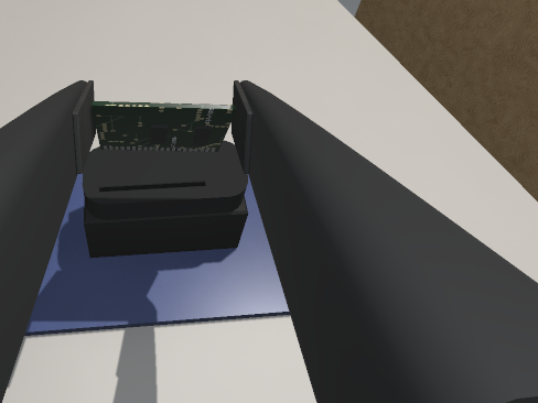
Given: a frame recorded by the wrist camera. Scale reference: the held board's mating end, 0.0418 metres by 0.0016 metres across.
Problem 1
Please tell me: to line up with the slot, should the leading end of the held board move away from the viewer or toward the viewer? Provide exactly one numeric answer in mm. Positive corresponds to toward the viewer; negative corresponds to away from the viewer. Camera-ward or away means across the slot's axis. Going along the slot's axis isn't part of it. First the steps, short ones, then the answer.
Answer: Leading end at (159, 148), slot at (152, 186)
Gap along the axis ≈ 26.3 mm
Pushed straight in, it lands at (158, 188)
Its miss has a component of 1.6 px toward the viewer
Scale that way ≈ 2.17 px/mm
Offset = 1.6 / 2.17 = 0.7 mm
Answer: -0.7

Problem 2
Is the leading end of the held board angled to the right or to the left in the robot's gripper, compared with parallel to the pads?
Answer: left

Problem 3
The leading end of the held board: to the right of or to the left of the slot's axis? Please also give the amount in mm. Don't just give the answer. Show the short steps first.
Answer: Leading end at (159, 148), slot at (152, 186)
Gap along the axis ≈ 26.3 mm
Pushed straight in, it lands at (158, 188)
Its miss has a component of 5.4 px to the right
Scale that way ≈ 2.52 px/mm
Offset = 5.4 / 2.52 = 2.1 mm
Answer: 2.1 mm right

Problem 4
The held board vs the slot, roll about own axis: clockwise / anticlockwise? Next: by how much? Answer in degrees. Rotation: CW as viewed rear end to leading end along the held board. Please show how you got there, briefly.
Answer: Across its leading end, its midline runs from (101, 147) to (217, 150)
Matched to the slot, that would run from (101, 151) to (216, 145)
So it's rolled about 5° clockwise
Answer: 5 degrees clockwise

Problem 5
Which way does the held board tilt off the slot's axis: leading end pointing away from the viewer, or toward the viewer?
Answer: away

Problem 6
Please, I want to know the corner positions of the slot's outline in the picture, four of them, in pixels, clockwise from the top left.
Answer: (99, 187), (204, 181), (205, 185), (99, 191)

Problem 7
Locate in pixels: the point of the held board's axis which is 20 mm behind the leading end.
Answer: (162, 128)

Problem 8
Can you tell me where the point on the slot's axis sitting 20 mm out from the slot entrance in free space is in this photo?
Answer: (153, 157)

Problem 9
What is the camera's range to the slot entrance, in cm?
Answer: 20.0 cm

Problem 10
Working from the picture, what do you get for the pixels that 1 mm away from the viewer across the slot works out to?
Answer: 2.2

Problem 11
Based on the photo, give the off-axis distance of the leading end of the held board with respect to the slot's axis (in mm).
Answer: 2.2
